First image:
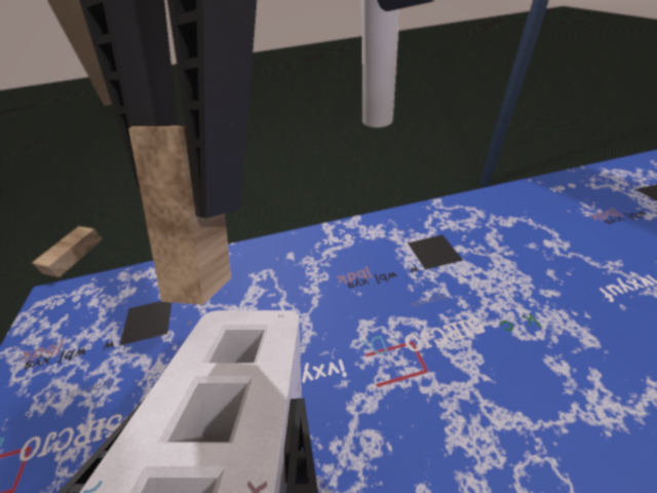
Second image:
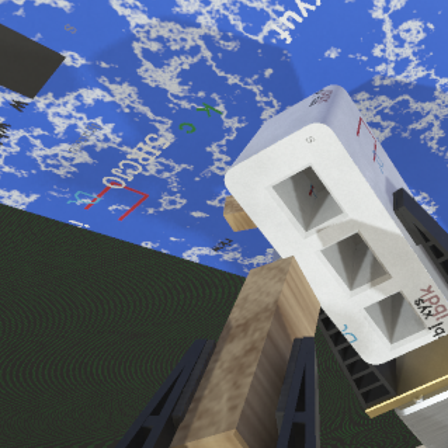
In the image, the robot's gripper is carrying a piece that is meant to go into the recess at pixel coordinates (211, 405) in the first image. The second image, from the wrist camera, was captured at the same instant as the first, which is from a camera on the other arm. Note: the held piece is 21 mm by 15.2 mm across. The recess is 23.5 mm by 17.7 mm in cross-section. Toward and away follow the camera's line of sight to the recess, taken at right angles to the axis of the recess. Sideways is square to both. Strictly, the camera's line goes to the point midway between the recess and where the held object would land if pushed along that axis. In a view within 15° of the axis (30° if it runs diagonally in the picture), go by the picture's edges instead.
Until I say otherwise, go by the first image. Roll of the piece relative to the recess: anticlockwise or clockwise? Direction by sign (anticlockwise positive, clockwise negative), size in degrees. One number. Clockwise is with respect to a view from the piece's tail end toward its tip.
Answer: -9
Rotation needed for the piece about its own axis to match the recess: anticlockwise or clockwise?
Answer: Anticlockwise
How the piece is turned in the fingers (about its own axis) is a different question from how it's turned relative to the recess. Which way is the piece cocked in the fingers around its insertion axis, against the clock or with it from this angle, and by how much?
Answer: Against the clock, 20°
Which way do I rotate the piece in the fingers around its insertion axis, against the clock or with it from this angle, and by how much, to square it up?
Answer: With the clock, 20°
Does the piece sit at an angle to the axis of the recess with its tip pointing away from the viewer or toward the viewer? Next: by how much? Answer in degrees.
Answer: 0°
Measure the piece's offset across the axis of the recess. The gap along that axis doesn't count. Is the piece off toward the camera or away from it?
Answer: away
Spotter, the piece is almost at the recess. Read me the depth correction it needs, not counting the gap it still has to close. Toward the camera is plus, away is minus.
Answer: +24.6 mm
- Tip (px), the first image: (199, 290)
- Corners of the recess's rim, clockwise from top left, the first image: (197, 379), (247, 379), (228, 437), (166, 437)
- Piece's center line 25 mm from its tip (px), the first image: (189, 222)
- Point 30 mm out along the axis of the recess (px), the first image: (199, 323)
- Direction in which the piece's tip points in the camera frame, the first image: [0.01, 0.95, 0.32]
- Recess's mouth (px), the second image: (353, 265)
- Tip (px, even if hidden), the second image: (286, 286)
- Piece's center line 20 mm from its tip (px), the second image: (270, 336)
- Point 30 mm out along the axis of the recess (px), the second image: (346, 324)
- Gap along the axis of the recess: 29.4 mm
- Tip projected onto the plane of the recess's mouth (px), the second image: (303, 232)
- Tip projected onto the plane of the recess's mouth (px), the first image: (208, 358)
